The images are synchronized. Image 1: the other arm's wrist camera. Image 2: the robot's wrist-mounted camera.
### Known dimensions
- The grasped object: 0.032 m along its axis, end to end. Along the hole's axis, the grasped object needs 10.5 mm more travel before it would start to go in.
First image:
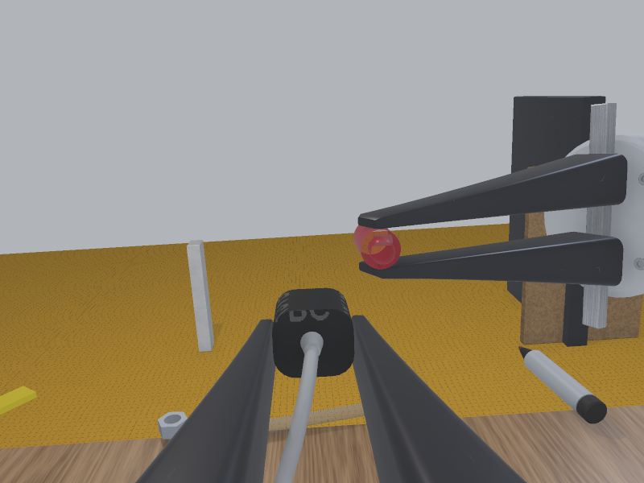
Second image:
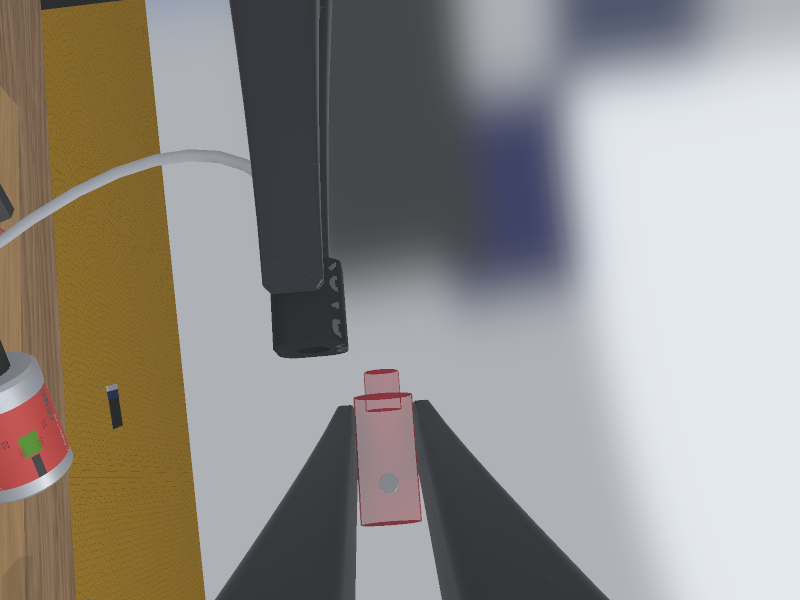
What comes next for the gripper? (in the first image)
Move the grasped object 27.6 mm left and 9.6 mm away from the camera. Then push it straight in.
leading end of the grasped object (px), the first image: (383, 252)
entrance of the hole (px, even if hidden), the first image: (310, 317)
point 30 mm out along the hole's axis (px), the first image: (309, 291)
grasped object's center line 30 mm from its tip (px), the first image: (371, 238)
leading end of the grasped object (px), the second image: (381, 371)
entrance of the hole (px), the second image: (313, 350)
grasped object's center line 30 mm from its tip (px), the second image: (390, 510)
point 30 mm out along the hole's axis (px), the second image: (321, 468)
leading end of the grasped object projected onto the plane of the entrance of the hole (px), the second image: (377, 325)
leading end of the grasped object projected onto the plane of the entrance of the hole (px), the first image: (388, 259)
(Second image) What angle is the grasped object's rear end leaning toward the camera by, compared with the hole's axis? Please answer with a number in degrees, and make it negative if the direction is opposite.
0
